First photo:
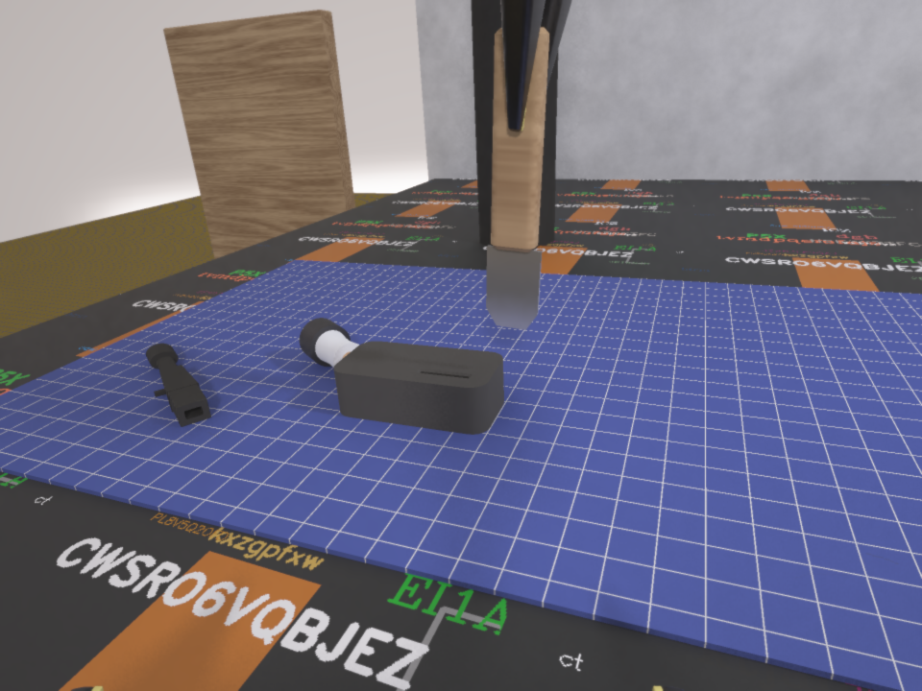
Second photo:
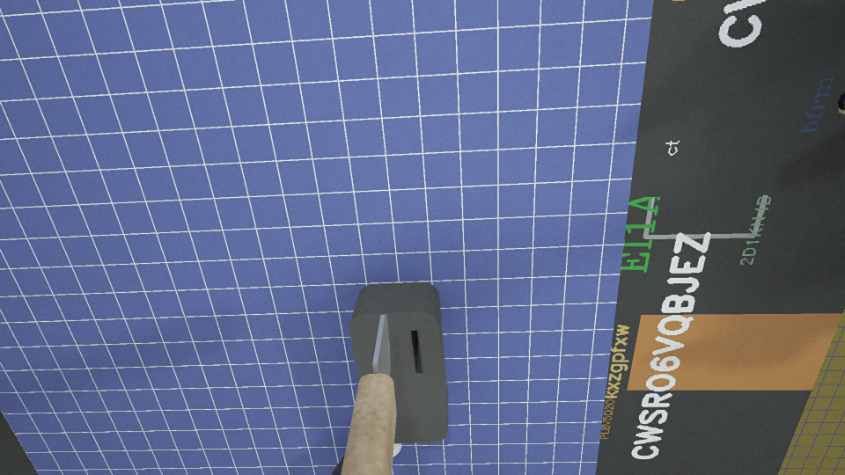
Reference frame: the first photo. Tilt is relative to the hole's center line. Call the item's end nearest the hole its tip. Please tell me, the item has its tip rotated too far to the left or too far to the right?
Too far to the left.
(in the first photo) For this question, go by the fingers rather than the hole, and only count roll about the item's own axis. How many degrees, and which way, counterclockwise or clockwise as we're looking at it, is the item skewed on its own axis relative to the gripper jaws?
3 degrees counterclockwise
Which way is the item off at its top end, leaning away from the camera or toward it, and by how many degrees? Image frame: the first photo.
Toward the camera, 3°
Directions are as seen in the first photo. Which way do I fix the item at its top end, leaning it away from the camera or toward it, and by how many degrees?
Away from the camera, 3°
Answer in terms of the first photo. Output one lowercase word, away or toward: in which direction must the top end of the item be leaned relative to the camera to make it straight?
away
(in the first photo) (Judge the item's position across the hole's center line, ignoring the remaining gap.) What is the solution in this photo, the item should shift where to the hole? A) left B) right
A
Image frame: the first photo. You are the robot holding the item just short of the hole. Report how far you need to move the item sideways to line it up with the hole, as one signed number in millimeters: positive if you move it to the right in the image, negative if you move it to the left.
-31.2 mm
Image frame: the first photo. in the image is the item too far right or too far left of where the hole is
too far right
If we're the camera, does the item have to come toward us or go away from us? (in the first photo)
away from us
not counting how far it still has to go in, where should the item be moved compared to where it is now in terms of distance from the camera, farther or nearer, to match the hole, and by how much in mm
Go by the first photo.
farther, 3.6 mm
